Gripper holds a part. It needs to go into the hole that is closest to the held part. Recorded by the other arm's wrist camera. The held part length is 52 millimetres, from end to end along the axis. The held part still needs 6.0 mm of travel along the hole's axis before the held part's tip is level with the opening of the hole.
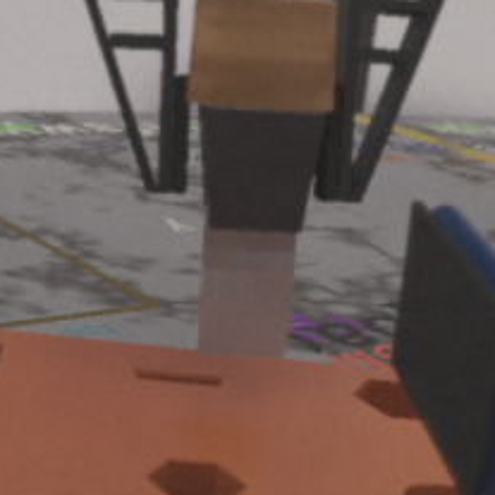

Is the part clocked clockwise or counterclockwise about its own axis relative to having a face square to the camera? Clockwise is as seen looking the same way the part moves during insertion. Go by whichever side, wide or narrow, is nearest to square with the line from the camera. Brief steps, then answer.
Across its bottom, its midline runs from [198, 351] to [281, 354]
Square to the camera, that would run from [198, 349] to [282, 356]
So it's rolled about 8° counterclockwise
=> Counterclockwise

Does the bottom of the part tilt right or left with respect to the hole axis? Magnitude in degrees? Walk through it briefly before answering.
Bottom at [240, 353]
30 mm back along its center line: [256, 152]
If it were straight, that would be at [271, 153]
The difference has a component of 15.2 px left
At about 7.18 px/mm, that's 15.2 / 7.18 = 2.1 mm
Its upper end leans asin(2.1 / 30) = 4° that way, so its bottom points right
=> Right, 4°

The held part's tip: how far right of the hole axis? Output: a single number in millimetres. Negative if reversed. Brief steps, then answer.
Bottom at [240, 353], hole at [179, 377]
Gap along the axis ≈ 6.0 mm
Pushed straight in, it lands at [233, 390]
Its miss has a component of 55.7 px right
Scale that way ≈ 6.67 px/mm
Offset = 55.7 / 6.67 = 8.4 mm
=> 8.4

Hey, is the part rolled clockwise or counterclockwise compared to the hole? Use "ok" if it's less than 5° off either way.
ok
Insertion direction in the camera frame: [-0.10, 0.93, 0.36]
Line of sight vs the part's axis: 69°
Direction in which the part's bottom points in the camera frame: [-0.03, 0.93, 0.36]
